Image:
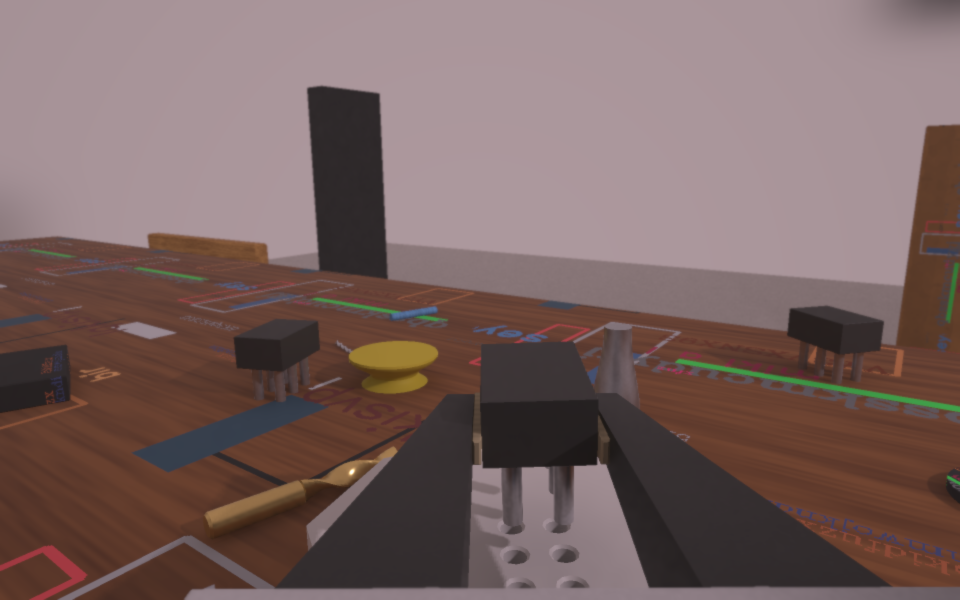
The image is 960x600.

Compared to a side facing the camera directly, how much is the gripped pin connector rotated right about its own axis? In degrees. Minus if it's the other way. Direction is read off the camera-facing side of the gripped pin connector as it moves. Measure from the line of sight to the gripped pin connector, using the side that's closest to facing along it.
4
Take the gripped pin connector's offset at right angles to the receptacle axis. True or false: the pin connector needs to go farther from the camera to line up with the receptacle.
False
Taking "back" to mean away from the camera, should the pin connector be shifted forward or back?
forward
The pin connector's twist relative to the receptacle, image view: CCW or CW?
CW
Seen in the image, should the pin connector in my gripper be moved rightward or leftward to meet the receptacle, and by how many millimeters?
Rightward, 1.4 mm
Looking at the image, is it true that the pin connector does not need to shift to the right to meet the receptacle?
No
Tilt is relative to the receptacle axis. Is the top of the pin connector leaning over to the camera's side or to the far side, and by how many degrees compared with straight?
To the camera's side, 3 degrees.
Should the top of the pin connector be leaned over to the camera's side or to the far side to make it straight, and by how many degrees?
To the far side, 3 degrees.
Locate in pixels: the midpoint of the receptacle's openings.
(539, 554)
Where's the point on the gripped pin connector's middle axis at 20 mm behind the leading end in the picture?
(533, 419)
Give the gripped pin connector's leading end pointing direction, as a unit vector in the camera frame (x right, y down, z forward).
[0.04, 0.96, 0.26]
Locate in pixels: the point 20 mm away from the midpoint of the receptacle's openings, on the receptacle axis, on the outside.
(540, 478)
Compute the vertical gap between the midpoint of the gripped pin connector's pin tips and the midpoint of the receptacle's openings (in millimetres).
11.5
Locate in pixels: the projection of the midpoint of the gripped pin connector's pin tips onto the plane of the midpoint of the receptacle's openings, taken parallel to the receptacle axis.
(534, 531)
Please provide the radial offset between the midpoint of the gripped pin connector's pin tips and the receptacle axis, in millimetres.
9.4
